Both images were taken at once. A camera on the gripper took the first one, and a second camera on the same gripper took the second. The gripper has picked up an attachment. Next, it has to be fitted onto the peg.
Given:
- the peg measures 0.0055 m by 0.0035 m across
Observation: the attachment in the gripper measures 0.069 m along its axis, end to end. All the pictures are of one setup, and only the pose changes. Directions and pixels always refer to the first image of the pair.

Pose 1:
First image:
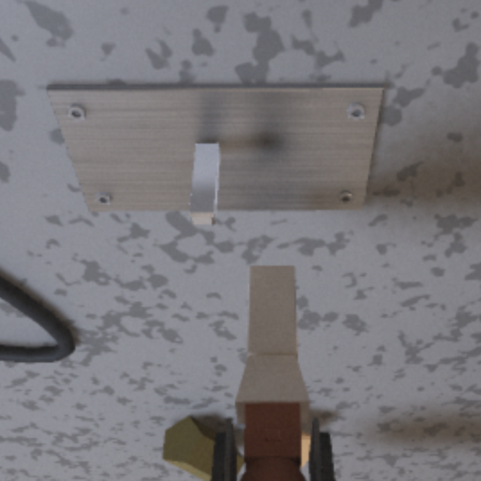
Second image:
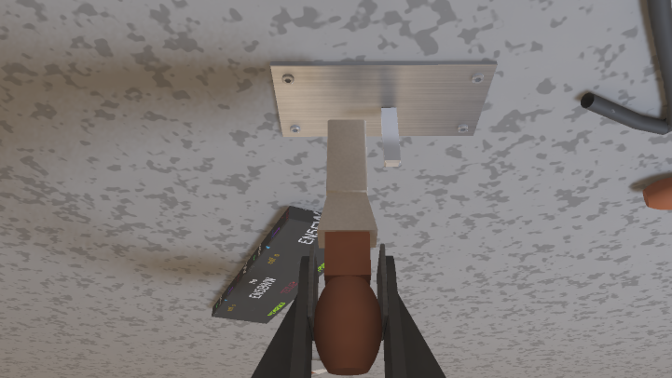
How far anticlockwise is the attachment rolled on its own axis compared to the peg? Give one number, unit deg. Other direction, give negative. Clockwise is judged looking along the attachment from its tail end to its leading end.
0
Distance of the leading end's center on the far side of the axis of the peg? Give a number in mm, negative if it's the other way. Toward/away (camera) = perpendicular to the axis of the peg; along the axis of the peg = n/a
18.4
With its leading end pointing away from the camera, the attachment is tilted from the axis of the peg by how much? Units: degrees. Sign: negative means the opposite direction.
0
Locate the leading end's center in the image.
[271, 276]
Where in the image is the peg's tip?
[202, 220]
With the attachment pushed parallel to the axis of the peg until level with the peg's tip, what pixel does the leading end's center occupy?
[271, 276]
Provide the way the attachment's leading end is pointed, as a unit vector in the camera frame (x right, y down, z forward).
[-0.01, -0.81, 0.58]

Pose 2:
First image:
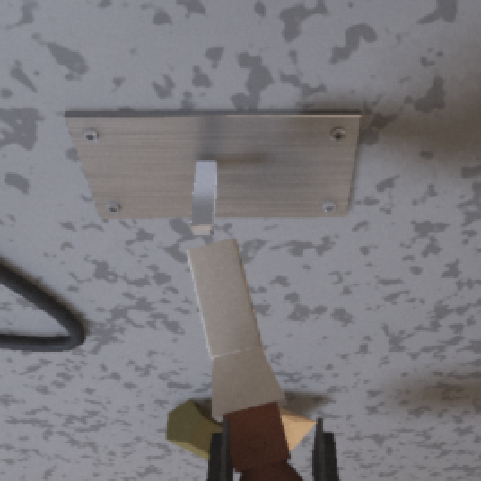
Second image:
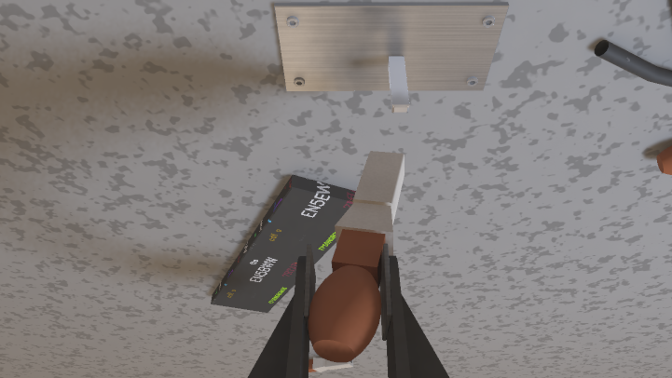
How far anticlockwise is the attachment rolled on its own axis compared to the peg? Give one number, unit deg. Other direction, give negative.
5
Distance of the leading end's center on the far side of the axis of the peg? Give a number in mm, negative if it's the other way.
-10.5
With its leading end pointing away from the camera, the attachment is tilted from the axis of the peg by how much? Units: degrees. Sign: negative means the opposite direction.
-16
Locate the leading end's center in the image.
[214, 250]
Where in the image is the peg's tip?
[201, 232]
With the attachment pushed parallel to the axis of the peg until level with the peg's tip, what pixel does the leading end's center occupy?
[216, 204]
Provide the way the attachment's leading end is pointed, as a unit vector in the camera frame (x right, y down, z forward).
[-0.24, -0.93, 0.27]

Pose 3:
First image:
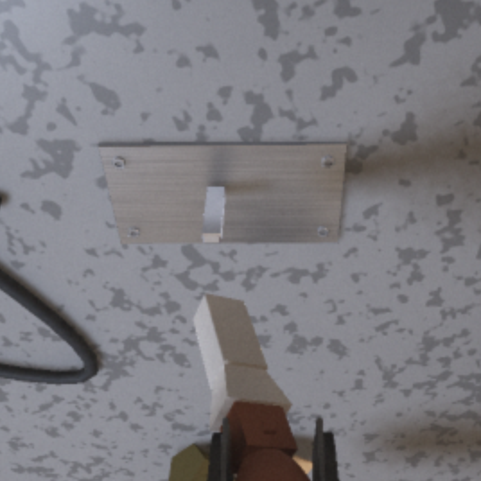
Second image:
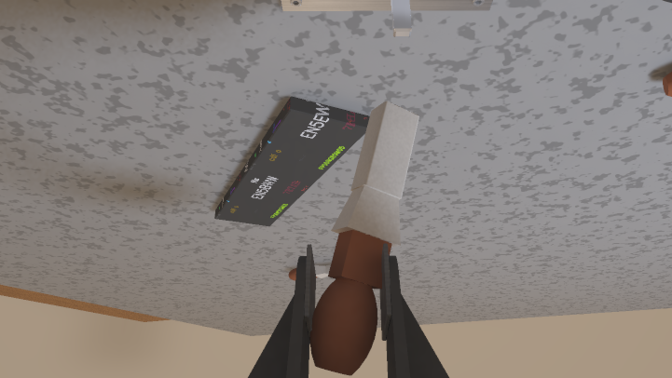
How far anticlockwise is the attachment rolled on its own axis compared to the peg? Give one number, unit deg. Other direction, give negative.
-26
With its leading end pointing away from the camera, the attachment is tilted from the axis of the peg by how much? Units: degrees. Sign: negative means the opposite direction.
8
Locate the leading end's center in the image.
[218, 310]
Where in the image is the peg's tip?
[211, 239]
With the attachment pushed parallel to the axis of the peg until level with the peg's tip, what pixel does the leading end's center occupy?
[224, 239]
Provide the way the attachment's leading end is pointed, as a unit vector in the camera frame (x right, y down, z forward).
[-0.26, -0.62, 0.74]

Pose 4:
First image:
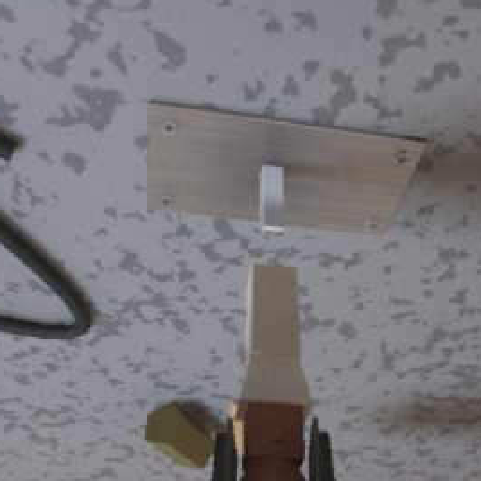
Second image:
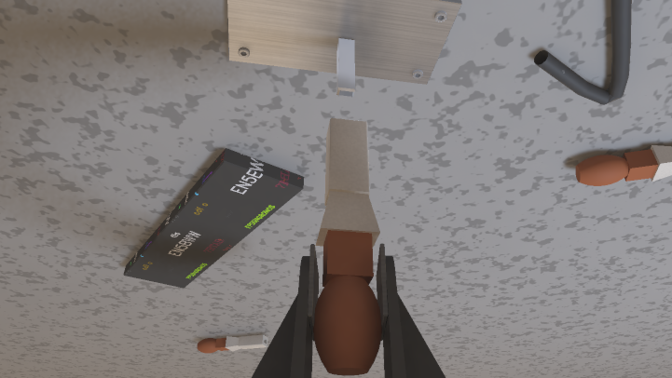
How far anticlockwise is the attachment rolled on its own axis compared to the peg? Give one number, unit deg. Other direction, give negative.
0
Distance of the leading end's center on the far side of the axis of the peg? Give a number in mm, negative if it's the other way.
0.0
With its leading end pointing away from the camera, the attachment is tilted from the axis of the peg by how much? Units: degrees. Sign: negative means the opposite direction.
0
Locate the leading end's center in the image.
[272, 276]
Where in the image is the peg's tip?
[272, 233]
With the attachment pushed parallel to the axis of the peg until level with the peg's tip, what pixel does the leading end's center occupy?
[271, 233]
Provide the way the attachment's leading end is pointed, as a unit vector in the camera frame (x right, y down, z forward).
[-0.01, -0.81, 0.58]

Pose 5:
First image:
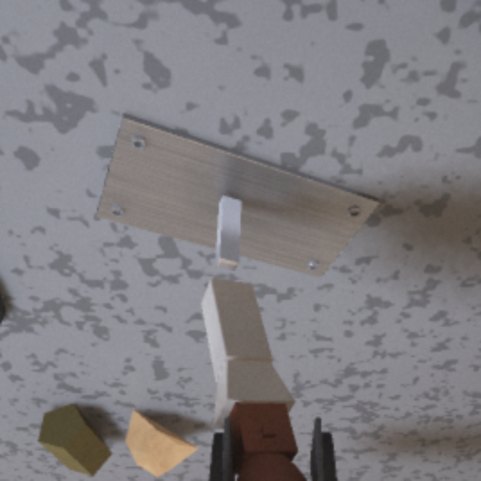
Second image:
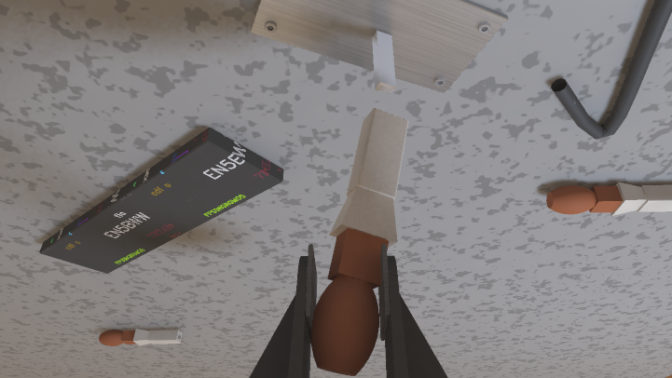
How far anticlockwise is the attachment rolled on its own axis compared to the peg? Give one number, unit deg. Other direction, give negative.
3
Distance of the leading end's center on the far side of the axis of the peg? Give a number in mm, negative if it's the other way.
-2.0
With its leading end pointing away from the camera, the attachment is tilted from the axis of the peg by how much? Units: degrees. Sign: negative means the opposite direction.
8
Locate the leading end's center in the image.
[226, 293]
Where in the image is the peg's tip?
[227, 266]
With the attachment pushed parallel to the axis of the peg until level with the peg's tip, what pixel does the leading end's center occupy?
[228, 261]
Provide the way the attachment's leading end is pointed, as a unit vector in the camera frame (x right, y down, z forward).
[-0.21, -0.72, 0.66]

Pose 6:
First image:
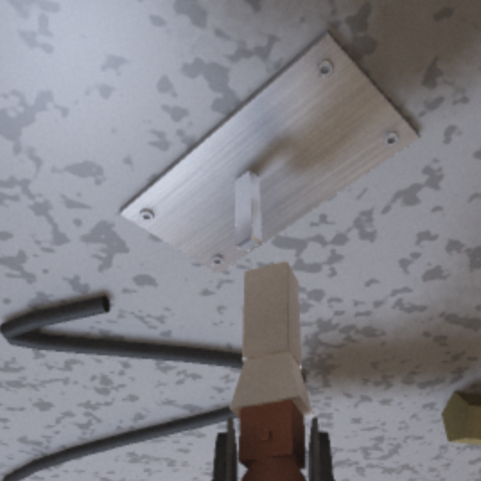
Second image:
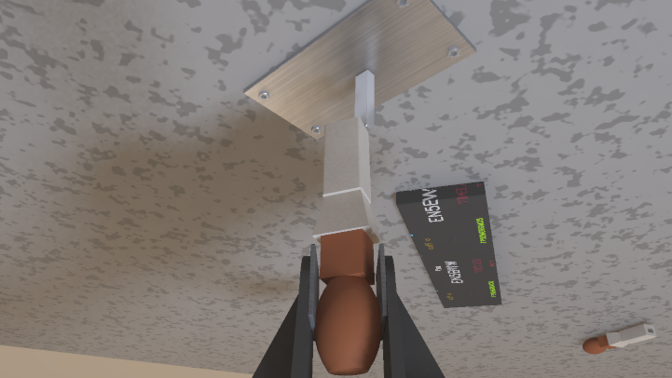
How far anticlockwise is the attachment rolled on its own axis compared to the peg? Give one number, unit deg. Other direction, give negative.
-22
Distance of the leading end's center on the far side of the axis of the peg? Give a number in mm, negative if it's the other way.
6.7
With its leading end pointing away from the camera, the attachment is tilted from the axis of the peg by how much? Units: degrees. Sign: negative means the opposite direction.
-1
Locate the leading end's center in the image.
[271, 276]
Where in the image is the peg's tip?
[248, 245]
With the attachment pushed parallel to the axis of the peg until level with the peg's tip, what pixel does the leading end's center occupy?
[270, 262]
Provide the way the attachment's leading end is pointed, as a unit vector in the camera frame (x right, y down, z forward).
[-0.01, -0.81, 0.58]
